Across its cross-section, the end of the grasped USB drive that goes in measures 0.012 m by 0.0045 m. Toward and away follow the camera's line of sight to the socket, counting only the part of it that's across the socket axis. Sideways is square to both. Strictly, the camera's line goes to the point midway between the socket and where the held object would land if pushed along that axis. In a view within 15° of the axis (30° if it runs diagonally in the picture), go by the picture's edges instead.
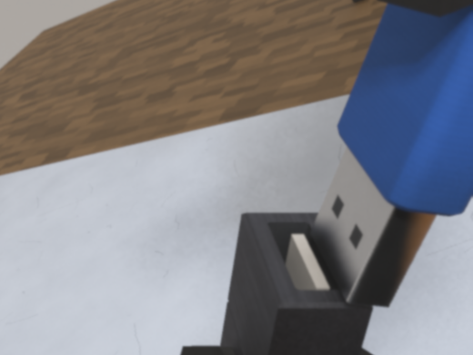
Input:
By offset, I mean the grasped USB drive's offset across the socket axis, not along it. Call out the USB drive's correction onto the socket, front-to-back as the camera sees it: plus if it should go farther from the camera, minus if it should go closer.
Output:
+2 mm
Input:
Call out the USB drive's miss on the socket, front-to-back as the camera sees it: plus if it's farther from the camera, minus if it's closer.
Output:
-2 mm
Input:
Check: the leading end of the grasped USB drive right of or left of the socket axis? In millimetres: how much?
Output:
right, 5 mm
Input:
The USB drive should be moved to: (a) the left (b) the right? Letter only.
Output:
a
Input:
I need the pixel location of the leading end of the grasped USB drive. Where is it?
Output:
x=346, y=269
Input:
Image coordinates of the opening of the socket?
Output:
x=302, y=253
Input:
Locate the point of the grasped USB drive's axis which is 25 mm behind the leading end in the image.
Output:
x=453, y=41
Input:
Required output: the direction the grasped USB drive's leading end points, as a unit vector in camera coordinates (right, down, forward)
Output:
[-0.17, 0.83, 0.54]
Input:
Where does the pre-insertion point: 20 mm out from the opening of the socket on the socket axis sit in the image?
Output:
x=340, y=80
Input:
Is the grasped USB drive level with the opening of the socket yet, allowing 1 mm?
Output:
yes
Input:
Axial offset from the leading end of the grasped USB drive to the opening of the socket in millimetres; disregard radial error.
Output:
1 mm
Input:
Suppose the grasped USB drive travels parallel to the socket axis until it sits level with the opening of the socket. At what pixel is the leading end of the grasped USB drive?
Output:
x=345, y=273
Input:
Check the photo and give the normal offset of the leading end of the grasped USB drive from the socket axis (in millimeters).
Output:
5 mm
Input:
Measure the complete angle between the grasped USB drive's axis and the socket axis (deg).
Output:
10°
